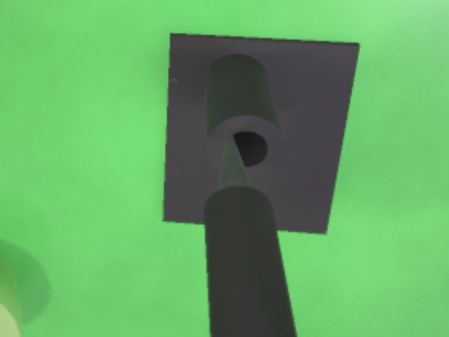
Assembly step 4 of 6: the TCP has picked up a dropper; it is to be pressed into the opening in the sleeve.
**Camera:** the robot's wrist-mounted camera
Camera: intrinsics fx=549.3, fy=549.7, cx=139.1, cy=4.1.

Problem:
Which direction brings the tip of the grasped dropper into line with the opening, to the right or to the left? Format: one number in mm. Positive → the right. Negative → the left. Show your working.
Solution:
Tip at (229, 137), opening at (246, 149)
Gap along the axis ≈ 2.8 mm
Pushed straight in, it lands at (228, 132)
Its miss has a component of 15.2 px to the left
Scale that way ≈ 3.23 px/mm
Offset = 15.2 / 3.23 = 4.7 mm
Answer: 4.7
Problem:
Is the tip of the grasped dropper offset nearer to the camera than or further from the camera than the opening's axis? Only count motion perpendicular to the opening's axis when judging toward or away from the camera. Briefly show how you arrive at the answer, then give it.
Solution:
Tip at (229, 137), opening at (246, 149)
Gap along the axis ≈ 2.8 mm
Pushed straight in, it lands at (228, 132)
Its miss has a component of 18.7 px nearer to the camera
Scale that way ≈ 2.71 px/mm
Offset = 18.7 / 2.71 = 6.9 mm
Answer: Nearer
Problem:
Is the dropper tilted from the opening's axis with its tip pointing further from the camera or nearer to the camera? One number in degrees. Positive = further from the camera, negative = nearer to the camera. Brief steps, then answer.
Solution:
If it were straight, the dropper would be seen about 35° from end-on
It's seen about 42° from end-on
Its tail end leans 42 - 35 = 7° further from the camera, so its tip points nearer to the camera
Answer: -7
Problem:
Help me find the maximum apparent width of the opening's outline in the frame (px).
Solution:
44
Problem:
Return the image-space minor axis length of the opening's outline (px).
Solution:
36
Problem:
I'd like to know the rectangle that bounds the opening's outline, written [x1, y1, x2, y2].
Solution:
[224, 131, 267, 167]
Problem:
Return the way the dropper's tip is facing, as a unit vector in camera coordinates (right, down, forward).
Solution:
[0.06, -0.47, 0.88]
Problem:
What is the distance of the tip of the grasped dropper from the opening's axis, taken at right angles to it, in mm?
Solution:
8.3
